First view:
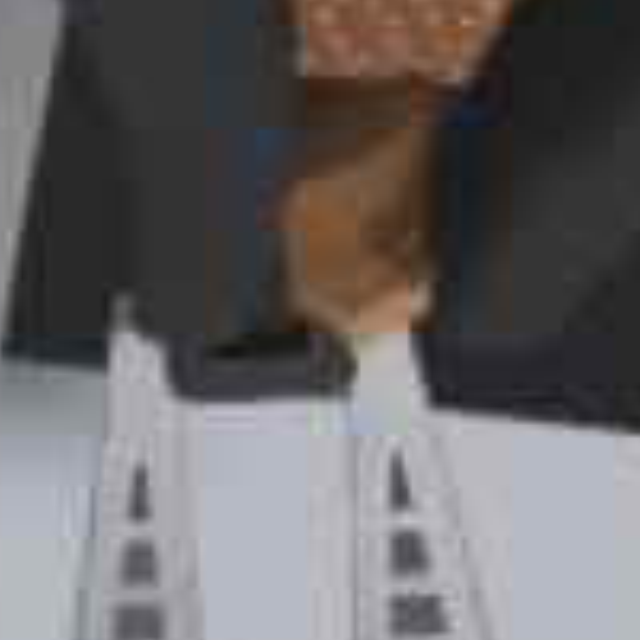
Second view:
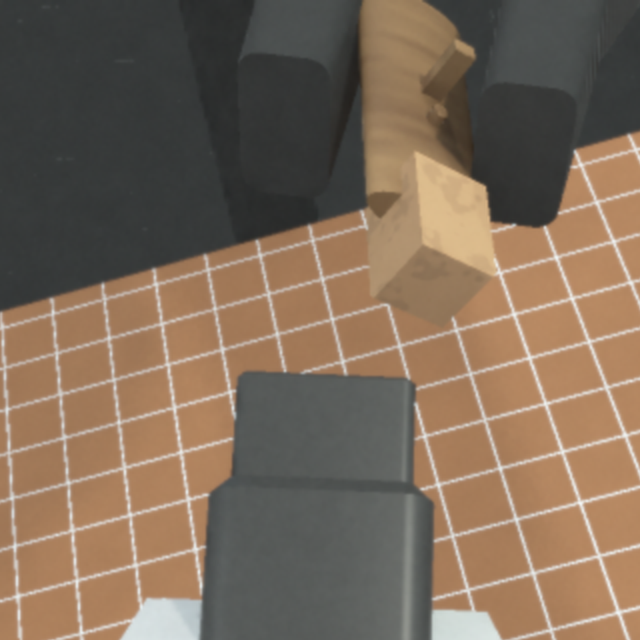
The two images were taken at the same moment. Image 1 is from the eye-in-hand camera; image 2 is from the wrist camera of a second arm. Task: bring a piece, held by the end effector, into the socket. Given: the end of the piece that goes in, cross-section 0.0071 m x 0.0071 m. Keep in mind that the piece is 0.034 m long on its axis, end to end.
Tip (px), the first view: (366, 294)
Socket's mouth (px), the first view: (256, 307)
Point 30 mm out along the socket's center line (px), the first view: (257, 311)
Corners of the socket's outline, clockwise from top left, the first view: (205, 262), (302, 256), (308, 353), (211, 357)
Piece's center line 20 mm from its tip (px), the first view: (358, 205)
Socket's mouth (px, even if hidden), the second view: (325, 405)
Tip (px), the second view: (433, 287)
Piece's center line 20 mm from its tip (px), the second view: (418, 117)
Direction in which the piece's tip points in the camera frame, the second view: [0.02, 0.85, -0.53]
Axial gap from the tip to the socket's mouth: 10.6 mm
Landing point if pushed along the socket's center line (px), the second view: (430, 413)
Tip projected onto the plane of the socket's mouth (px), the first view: (359, 293)

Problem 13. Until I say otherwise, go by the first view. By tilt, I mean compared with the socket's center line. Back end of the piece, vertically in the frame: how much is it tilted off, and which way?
16.9°, up

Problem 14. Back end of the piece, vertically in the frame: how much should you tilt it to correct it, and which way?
16.9°, down

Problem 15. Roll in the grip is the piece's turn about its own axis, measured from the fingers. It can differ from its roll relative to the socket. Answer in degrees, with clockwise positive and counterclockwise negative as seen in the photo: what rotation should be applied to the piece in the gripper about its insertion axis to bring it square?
+32.1°

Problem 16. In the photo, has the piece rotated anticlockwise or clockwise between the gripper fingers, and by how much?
It has rotated 32.1° anticlockwise between the fingers.

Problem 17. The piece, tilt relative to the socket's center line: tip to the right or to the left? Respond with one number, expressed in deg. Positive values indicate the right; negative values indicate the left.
4.1

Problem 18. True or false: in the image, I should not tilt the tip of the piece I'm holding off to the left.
False

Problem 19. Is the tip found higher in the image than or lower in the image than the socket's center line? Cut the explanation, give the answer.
Higher

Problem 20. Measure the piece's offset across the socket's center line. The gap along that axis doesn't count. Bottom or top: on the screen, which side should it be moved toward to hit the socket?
bottom

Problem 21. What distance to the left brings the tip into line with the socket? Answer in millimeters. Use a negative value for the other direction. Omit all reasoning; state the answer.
8.0

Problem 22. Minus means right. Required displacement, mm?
8.0 mm

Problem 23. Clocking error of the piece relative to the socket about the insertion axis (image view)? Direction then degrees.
CCW 30.9 deg

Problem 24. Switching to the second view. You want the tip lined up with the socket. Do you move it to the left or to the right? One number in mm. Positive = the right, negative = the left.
-8.0

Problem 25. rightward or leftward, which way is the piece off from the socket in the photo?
rightward
